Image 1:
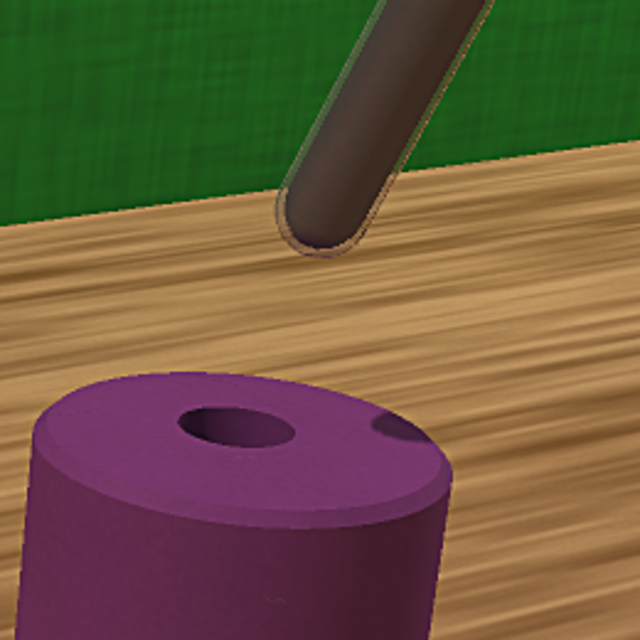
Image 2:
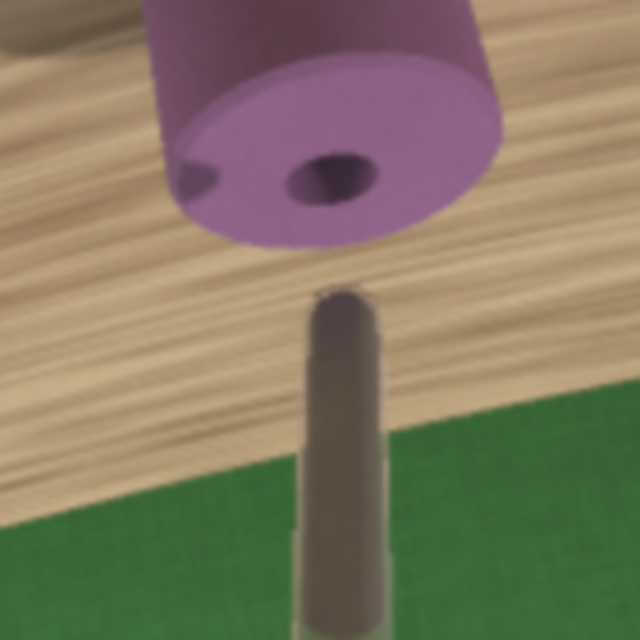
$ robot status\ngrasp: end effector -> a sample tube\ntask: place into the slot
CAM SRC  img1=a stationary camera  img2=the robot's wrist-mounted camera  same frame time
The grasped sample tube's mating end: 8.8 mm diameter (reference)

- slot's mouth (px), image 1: (236, 427)
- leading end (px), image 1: (302, 248)
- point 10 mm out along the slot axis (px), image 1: (248, 325)
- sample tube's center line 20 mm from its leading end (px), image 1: (401, 65)
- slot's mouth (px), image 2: (331, 180)
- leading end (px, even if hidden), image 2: (343, 297)
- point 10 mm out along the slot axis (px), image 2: (346, 250)
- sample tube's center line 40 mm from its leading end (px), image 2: (342, 578)
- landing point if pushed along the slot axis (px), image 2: (315, 160)
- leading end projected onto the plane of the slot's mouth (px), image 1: (278, 441)
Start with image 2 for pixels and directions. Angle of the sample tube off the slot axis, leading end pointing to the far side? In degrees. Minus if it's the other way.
+22
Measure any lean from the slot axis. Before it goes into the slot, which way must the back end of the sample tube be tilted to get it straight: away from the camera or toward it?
The back end must be tilted 22° away from the camera.
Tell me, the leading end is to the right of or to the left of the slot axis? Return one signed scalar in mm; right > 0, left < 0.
-1
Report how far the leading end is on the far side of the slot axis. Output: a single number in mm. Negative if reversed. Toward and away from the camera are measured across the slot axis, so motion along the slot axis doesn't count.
-5
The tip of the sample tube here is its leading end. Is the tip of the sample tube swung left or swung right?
It's swung right.
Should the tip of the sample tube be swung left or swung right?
It should be swung left.
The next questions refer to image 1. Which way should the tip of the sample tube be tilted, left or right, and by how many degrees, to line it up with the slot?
Right, 19 degrees
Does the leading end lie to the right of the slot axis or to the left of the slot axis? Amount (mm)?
right, 4 mm
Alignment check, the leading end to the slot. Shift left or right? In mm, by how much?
left, 4 mm
